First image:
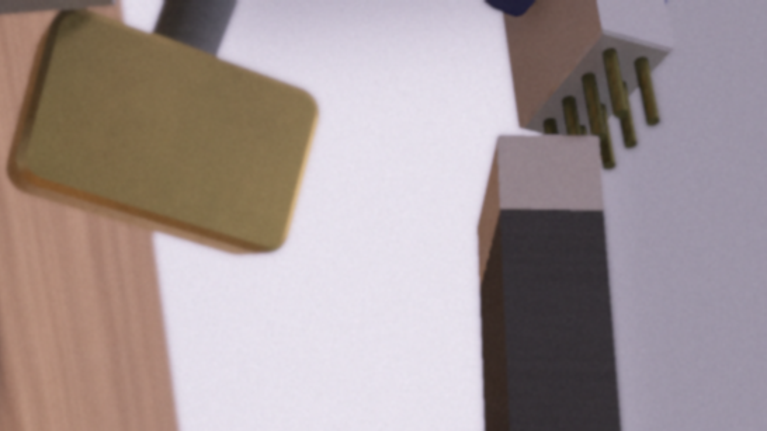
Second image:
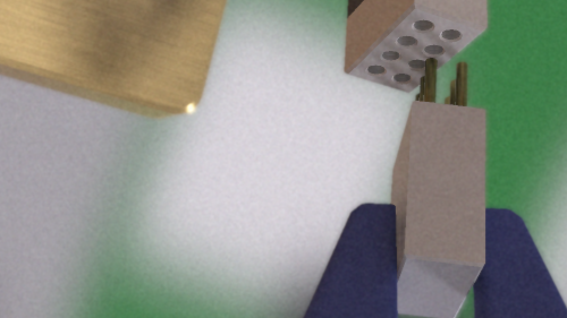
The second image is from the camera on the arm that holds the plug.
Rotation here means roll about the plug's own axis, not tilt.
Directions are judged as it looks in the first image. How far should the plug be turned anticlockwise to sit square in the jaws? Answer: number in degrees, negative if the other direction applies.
0
